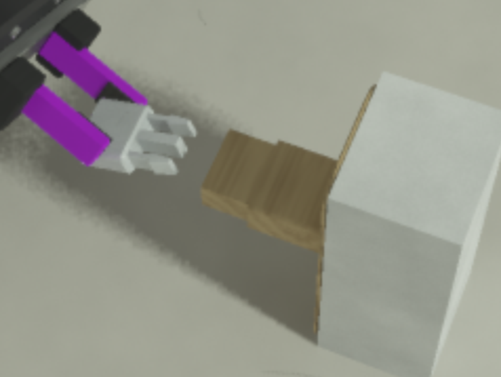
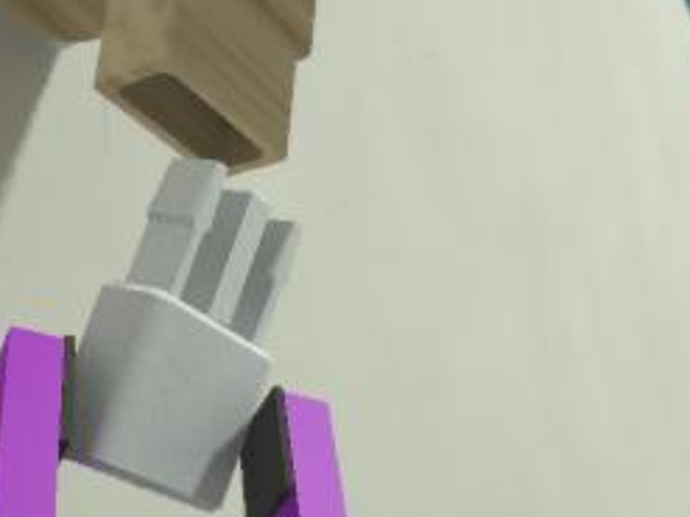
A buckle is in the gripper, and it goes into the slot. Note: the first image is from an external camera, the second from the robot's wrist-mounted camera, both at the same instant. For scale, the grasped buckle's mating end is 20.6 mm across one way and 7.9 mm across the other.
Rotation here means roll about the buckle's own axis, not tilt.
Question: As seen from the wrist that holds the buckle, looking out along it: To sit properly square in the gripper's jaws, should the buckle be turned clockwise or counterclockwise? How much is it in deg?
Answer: Counterclockwise, 30°

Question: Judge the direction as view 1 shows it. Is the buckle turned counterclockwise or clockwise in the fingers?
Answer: Counterclockwise

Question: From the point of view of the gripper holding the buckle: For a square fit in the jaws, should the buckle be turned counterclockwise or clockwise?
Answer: Counterclockwise
